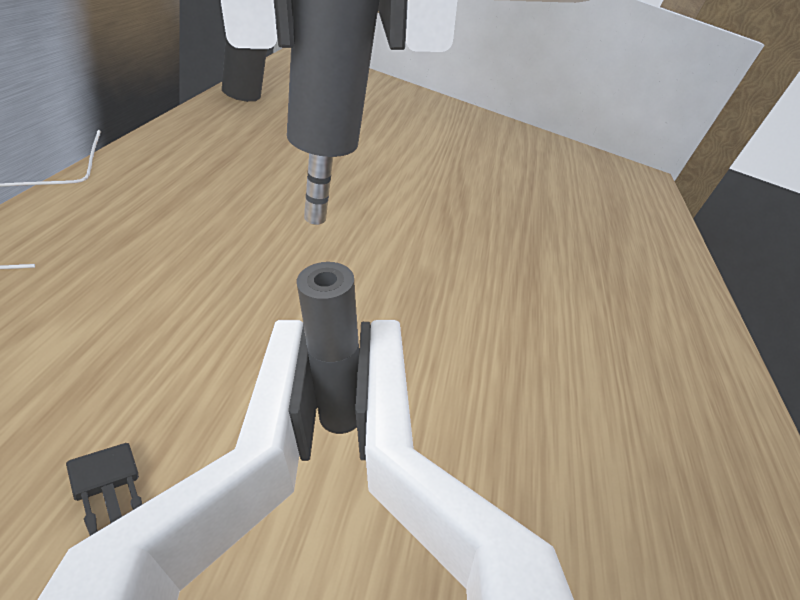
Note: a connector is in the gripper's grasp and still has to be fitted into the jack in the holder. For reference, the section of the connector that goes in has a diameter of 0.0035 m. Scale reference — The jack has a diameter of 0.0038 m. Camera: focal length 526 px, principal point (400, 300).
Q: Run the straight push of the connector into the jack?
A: Not yet. Tilt the connector's tail end 10.4° left, pivoting on its tip. Move the connector 0.6 mm right and 5.2 mm towards the camera. Then slide it straight in.
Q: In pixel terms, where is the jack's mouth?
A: (325, 279)
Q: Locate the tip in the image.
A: (314, 220)
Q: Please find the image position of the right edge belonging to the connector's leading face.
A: (322, 221)
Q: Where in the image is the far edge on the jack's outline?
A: (324, 272)
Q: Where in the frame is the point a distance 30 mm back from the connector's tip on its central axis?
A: (334, 17)
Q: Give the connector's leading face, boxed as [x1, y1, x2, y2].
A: [307, 216, 322, 225]
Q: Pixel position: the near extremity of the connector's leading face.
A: (315, 225)
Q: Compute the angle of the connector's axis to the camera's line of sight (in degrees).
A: 55.7°
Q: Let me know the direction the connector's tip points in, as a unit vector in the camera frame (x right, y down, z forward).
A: [-0.19, 0.73, 0.66]
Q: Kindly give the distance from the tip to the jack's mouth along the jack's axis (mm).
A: 8.0 mm
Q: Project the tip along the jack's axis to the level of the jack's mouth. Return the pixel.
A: (319, 260)
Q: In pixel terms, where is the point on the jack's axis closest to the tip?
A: (320, 239)
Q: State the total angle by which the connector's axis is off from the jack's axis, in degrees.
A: 10.5°
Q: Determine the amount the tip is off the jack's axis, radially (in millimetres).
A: 5.3 mm
